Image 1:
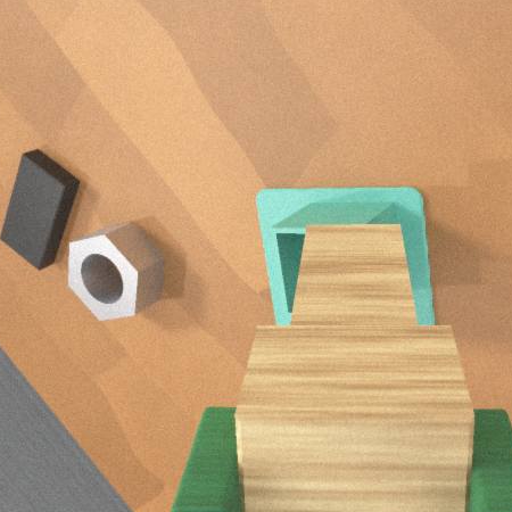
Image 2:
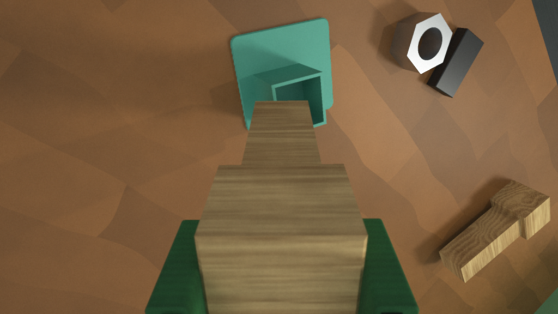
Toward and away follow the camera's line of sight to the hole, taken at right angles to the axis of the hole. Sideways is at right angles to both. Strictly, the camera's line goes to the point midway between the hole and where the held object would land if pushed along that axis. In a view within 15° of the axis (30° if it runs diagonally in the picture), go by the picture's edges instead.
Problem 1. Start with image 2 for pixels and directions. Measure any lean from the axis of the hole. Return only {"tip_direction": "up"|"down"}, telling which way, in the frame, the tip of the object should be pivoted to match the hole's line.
{"tip_direction": "down"}
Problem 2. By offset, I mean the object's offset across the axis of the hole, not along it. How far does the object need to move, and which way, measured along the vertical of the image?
16.5 mm toward the top
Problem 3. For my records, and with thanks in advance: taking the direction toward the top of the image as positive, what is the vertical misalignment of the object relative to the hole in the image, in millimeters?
-16.5 mm
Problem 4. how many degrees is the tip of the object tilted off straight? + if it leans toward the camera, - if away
-19.0°
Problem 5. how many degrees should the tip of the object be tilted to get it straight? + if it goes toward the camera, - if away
+19.0°
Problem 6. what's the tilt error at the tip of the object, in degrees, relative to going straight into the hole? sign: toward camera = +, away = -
-19.0°
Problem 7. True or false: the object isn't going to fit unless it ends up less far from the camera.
False
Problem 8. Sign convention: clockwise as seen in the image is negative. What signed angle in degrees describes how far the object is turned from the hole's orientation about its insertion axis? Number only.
-7.1
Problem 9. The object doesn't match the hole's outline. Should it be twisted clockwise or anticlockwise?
anticlockwise
